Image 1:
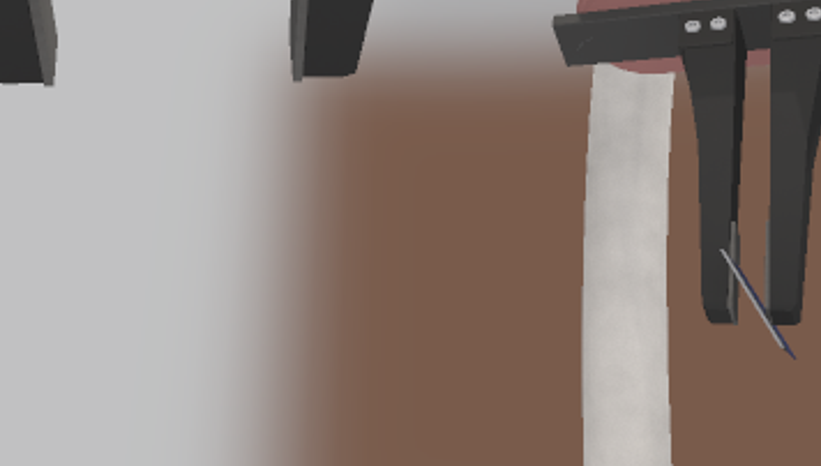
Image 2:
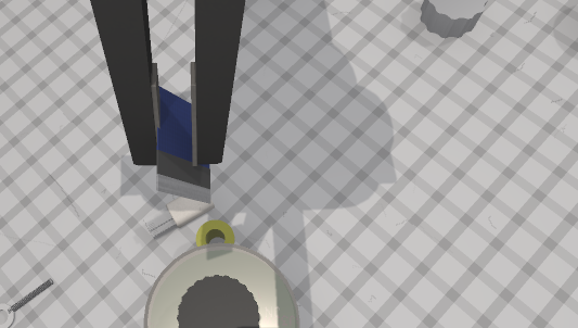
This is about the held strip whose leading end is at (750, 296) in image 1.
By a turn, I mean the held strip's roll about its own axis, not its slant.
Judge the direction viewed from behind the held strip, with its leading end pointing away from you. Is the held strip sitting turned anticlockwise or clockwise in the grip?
clockwise
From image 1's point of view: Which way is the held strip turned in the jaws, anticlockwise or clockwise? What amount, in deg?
28 degrees anticlockwise
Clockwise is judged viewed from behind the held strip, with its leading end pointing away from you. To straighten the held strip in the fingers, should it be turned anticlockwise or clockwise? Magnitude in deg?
28 degrees anticlockwise
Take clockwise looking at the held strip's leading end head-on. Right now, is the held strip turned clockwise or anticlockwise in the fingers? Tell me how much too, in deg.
28 degrees anticlockwise
